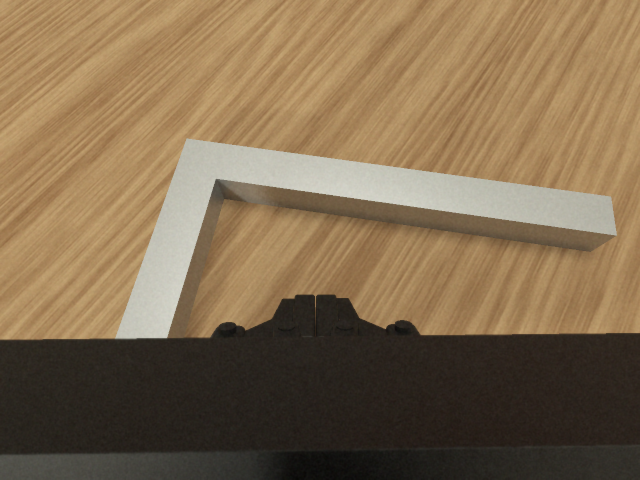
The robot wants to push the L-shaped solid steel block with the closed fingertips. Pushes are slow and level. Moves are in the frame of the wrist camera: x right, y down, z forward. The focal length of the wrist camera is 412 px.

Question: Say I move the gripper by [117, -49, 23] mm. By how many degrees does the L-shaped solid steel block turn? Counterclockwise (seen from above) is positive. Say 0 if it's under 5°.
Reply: 13

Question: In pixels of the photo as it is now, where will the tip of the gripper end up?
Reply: [628, 183]

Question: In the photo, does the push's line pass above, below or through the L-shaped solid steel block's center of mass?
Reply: Below it

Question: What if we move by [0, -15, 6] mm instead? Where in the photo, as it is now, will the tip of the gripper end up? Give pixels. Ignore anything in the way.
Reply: [315, 278]

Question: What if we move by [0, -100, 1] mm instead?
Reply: [315, 16]
